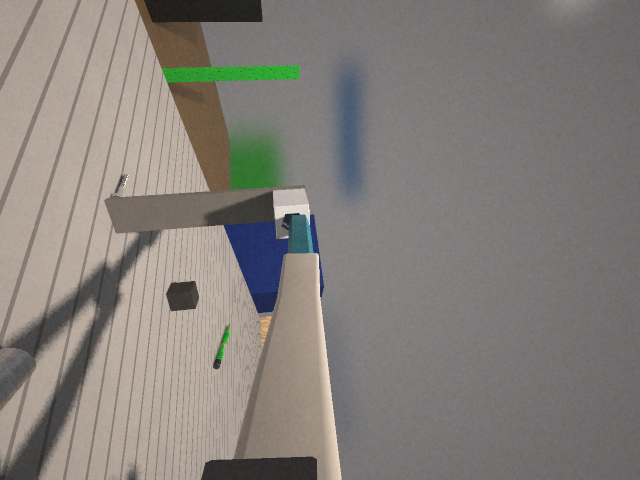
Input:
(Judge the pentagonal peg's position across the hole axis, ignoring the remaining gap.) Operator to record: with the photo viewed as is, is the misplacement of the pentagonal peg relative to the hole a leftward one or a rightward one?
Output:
Rightward
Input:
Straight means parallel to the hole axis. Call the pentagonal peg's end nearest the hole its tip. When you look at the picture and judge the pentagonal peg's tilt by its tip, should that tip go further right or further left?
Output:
The tip should go further left.
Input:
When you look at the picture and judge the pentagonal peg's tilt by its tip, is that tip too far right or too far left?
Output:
The tip is too far right.
